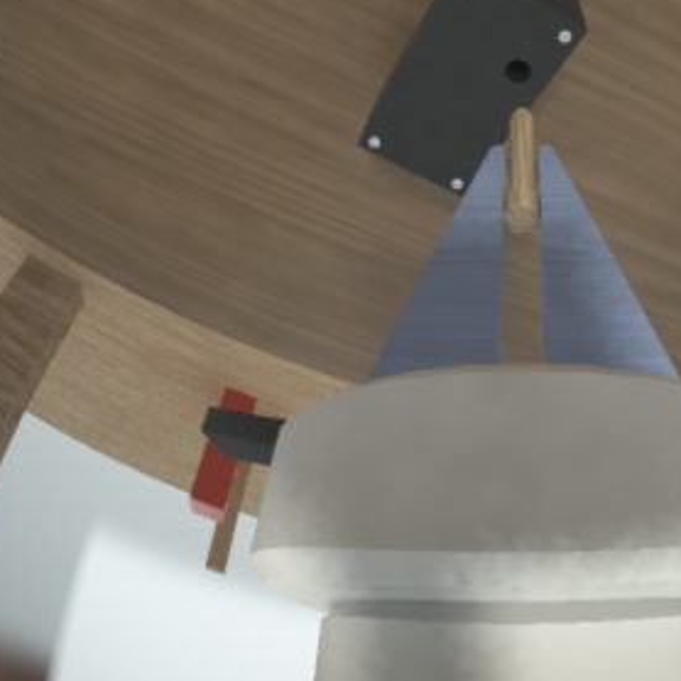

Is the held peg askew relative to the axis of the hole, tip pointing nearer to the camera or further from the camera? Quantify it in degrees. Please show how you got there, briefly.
Tip at x=521, y=113
50 mm back along its center line: x=521, y=218
If it were straight, that would be at x=521, y=218
The difference has a component of 0.0 px further from the camera
At about 3.01 px/mm, that's 0.0 / 3.01 = 0.0 mm
Its tail end leans asin(0.0 / 50) = 0° that way
Answer: 0 degrees
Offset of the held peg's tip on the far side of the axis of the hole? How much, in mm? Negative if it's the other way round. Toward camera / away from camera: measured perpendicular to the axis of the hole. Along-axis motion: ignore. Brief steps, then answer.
Tip at x=521, y=113, hole at x=517, y=72
Gap along the axis ≈ 18.0 mm
Pushed straight in, it lands at x=521, y=87
Its miss has a component of 14.6 px further from the camera
Scale that way ≈ 2.56 px/mm
Offset = 14.6 / 2.56 = 5.7 mm
Answer: 5.7
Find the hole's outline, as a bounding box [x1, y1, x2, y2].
[504, 60, 530, 84]
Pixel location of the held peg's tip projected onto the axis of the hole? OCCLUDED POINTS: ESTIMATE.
x=517, y=97
